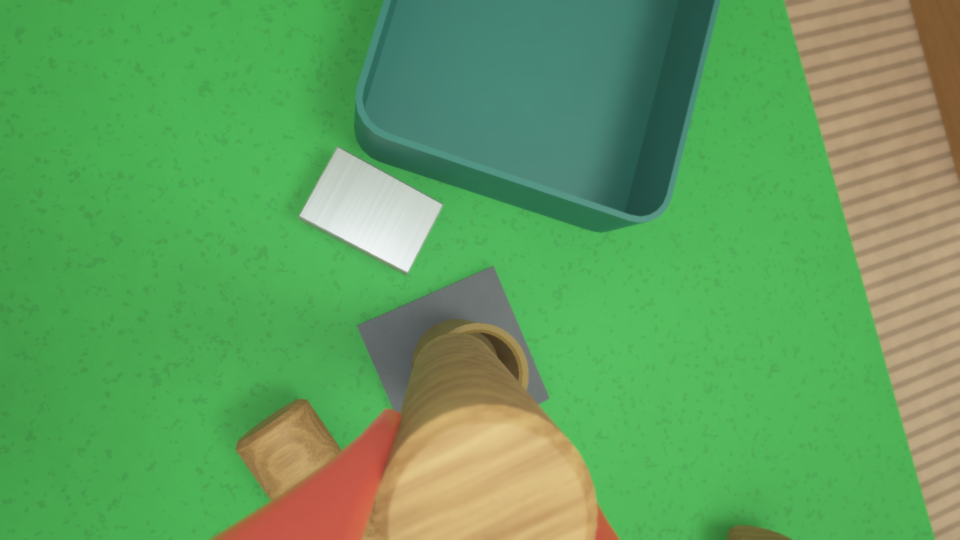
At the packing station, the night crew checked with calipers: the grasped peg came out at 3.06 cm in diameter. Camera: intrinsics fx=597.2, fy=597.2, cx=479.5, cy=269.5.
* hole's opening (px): (477, 376)
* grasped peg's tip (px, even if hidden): (455, 375)
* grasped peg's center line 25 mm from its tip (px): (458, 387)
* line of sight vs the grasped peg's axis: 9°
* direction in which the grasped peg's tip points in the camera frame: [-0.07, 0.03, 1.00]
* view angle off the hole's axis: 14°
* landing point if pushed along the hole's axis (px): (454, 375)
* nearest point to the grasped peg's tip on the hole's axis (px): (479, 377)

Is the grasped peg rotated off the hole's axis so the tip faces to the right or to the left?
right

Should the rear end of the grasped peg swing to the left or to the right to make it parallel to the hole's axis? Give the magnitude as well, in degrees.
8° right

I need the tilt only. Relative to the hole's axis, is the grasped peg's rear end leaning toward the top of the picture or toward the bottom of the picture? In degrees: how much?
1° down

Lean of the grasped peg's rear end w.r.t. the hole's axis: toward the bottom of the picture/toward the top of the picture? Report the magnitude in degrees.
1° down

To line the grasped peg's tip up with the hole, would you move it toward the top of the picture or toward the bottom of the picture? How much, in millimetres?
0.7 mm down

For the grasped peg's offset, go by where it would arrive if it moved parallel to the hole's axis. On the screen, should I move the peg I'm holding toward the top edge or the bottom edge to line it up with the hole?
bottom

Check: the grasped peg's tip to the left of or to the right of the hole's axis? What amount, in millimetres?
8.4 mm left

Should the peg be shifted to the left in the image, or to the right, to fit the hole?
It should be shifted to the right.
